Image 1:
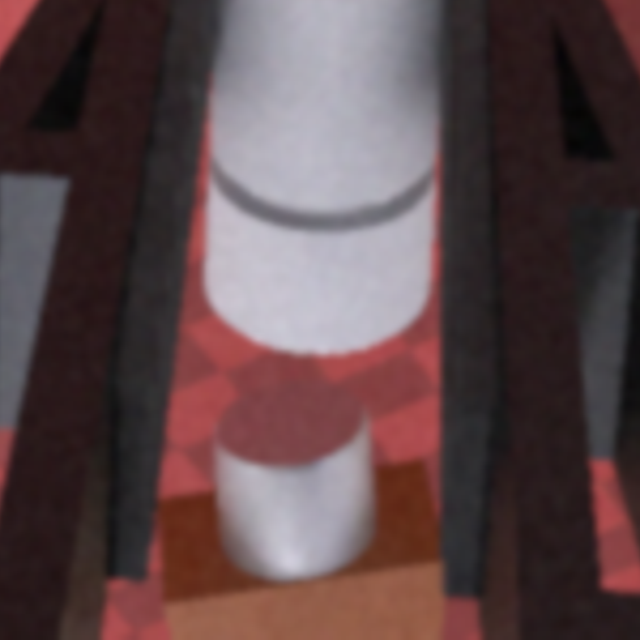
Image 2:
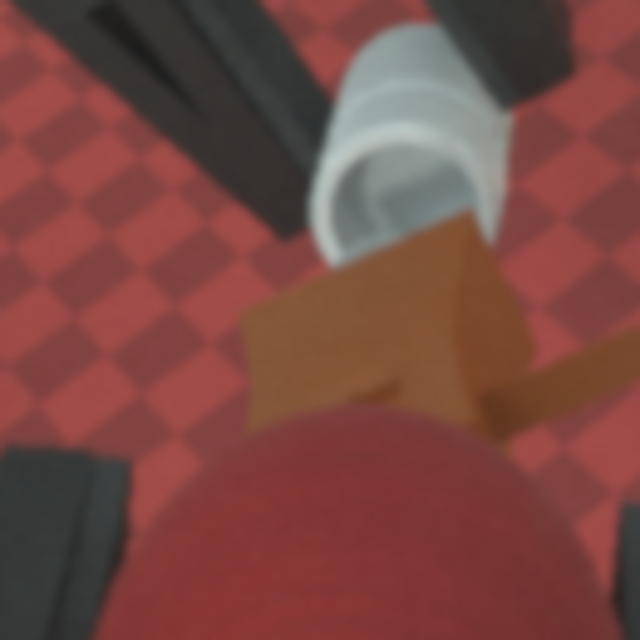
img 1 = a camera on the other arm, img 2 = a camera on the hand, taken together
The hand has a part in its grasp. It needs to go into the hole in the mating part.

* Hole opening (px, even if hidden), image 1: (317, 285)
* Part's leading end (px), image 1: (290, 422)
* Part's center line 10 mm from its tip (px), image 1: (302, 575)
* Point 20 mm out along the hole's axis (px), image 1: (303, 579)
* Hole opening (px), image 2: (405, 215)
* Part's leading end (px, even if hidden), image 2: (390, 301)
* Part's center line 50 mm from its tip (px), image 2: (368, 576)
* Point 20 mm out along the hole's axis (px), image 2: (382, 335)
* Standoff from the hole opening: 10.4 mm
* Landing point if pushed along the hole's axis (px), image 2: (401, 241)
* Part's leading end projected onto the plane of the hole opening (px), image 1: (297, 269)
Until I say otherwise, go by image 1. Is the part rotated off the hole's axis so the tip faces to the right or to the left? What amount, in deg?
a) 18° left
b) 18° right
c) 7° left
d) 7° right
c
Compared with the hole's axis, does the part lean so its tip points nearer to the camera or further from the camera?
Further
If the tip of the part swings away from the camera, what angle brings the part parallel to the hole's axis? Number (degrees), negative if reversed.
-5
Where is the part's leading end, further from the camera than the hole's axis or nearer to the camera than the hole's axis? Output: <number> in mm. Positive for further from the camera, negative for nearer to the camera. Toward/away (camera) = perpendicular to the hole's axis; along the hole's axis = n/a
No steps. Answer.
1.5
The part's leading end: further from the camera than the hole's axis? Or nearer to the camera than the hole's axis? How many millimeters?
Further, 1.5 mm
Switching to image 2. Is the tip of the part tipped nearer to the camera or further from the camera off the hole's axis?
Further
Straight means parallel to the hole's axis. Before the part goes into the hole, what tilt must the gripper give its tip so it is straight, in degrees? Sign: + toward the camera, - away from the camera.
+8°
